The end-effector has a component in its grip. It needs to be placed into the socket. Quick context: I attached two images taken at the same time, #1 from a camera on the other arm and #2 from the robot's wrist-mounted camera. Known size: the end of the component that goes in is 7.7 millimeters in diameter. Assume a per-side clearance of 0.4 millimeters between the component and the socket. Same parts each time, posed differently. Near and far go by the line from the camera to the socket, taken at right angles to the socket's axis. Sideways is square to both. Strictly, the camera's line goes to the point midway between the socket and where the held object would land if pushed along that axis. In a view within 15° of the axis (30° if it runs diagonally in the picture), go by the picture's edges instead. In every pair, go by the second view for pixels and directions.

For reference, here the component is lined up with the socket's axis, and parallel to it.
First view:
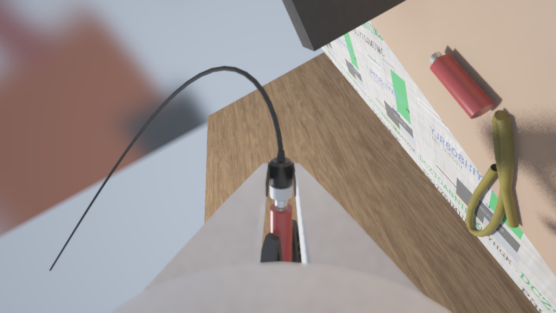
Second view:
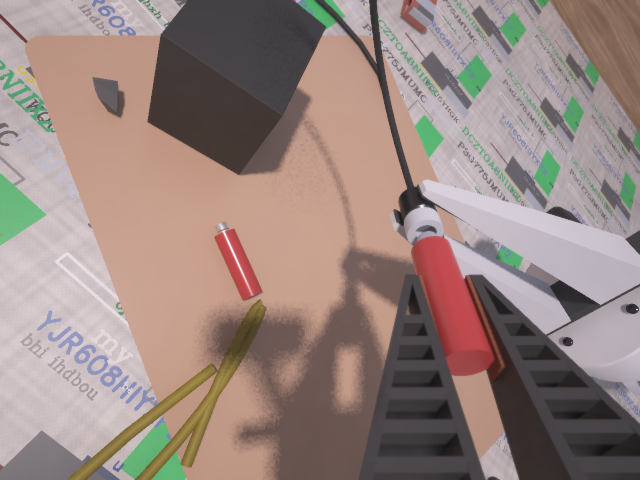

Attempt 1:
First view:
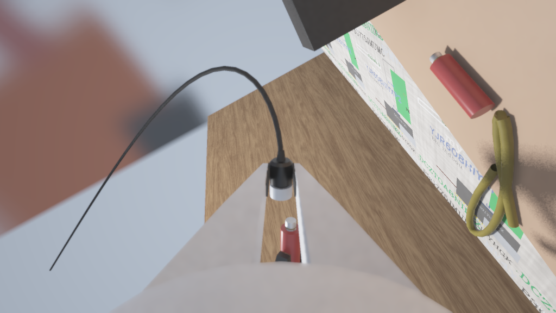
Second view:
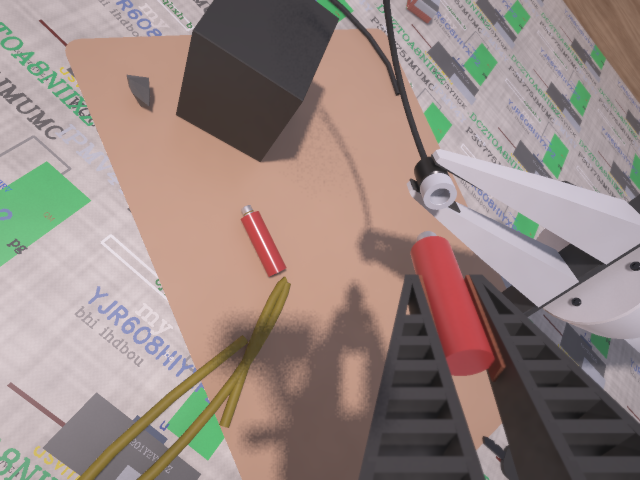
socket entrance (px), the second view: (440, 196)
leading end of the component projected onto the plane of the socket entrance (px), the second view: (413, 199)
